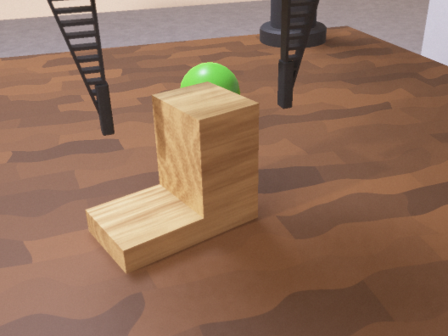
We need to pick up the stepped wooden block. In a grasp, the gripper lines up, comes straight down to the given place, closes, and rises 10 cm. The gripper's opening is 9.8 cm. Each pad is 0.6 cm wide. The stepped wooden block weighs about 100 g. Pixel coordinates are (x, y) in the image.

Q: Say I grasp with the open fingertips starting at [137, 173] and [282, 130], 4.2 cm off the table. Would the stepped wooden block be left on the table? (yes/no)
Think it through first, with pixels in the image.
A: Way in: clear.
The fingers overlap it by 3.1 cm from their tips.
Width at the pads: 3.8 cm
Once gripped, the pads press on it head-on.
Weight: about 100 g
Center of mass: [193, 171], 1.1 cm horizontally from the middle of where it's gripped
The pads can hold that.
Answer: no
